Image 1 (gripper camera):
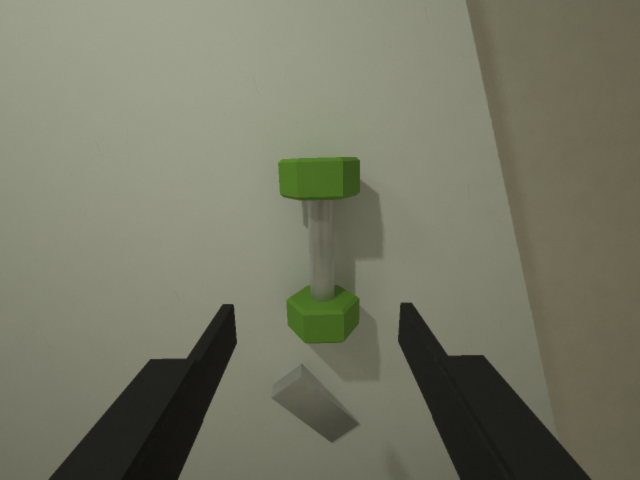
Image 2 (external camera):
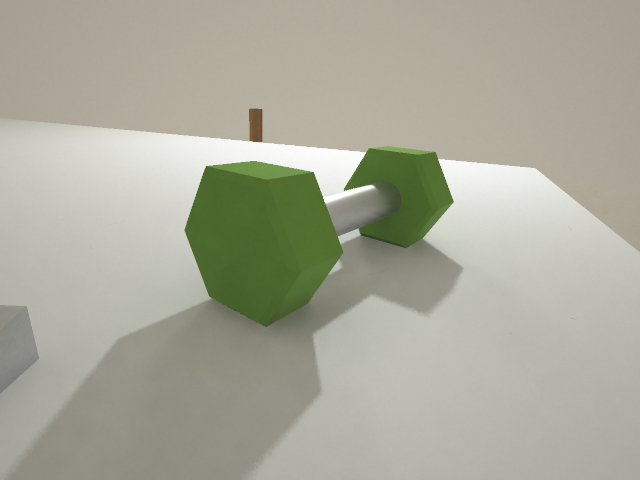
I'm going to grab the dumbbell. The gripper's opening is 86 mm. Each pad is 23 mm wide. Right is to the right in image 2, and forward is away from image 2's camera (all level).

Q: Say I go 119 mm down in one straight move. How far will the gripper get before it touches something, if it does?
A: All the way
